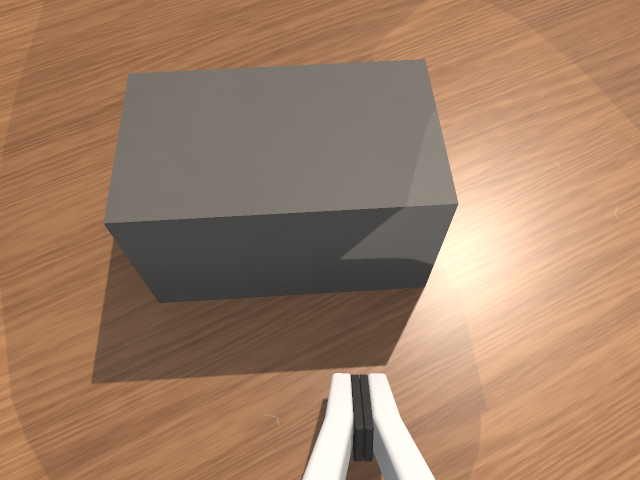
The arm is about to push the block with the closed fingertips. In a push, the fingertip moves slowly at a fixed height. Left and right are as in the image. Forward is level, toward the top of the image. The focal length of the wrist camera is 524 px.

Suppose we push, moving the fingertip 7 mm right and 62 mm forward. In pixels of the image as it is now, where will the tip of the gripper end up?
[372, 213]

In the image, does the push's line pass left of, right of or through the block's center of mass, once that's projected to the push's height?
Right of it

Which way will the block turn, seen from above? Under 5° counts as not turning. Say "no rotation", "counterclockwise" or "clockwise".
counterclockwise
